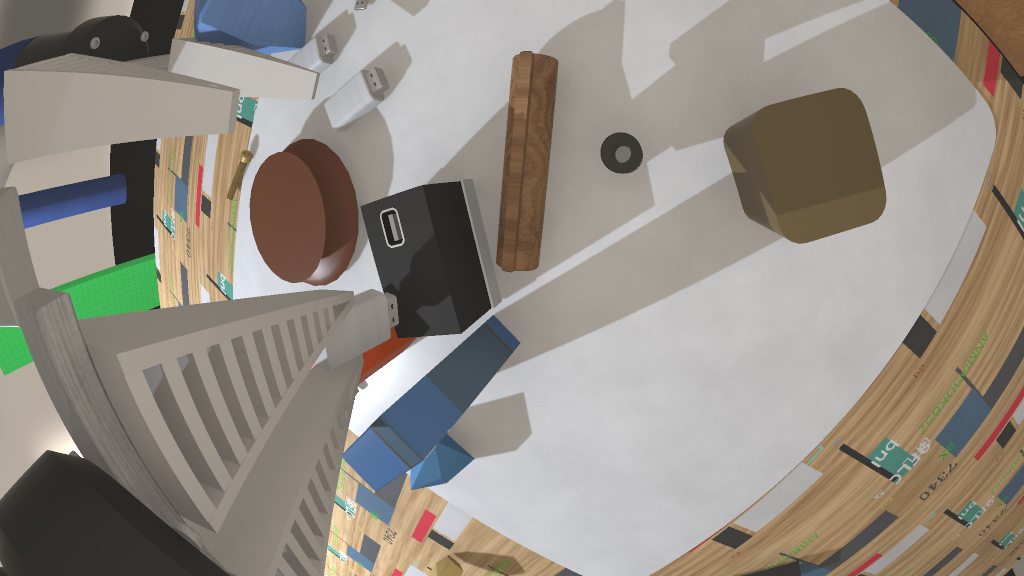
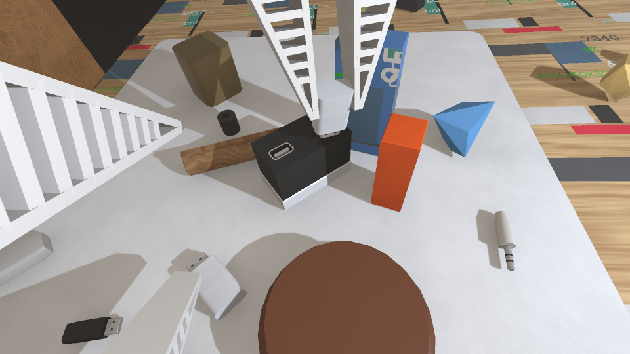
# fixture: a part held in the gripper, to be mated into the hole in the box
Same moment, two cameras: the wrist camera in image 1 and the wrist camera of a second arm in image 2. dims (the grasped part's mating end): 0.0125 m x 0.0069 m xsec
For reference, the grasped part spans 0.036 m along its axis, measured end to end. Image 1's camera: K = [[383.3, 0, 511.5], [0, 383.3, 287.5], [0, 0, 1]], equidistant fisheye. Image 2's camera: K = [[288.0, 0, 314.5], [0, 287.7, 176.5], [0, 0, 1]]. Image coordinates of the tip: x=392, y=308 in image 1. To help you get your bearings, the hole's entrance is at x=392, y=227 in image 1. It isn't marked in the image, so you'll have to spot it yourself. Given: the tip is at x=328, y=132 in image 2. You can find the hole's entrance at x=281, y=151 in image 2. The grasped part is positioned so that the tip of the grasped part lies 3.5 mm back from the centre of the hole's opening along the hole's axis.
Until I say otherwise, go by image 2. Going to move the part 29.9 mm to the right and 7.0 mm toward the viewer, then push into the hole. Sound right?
No. That move goes the wrong way. Swing the part's tail end 4° to the left and 10° away from the viewer, pivoting on its tip. Turn it 18° anticlockwise, as seen from its tail end. Move the part 29.9 mm to the left and 7.0 mm toward the viewer. Then push it straight in.
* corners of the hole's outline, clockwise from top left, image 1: x=380, y=213, x=395, y=208, x=403, y=242, x=389, y=246
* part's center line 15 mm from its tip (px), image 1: x=362, y=322
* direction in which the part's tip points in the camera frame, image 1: [0.51, -0.30, 0.81]
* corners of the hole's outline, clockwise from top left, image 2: x=268, y=152, x=287, y=142, x=293, y=149, x=274, y=159
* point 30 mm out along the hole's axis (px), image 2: x=271, y=111
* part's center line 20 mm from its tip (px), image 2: x=331, y=109
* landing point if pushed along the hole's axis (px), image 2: x=328, y=136
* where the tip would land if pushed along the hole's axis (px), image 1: x=397, y=305
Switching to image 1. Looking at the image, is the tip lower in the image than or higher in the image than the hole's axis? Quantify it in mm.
lower, 28.3 mm
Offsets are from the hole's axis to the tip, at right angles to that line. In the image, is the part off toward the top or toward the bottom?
Bottom
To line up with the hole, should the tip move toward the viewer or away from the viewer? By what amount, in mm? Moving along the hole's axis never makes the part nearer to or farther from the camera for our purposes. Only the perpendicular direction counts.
toward, 12.0 mm
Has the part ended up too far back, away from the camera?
Yes
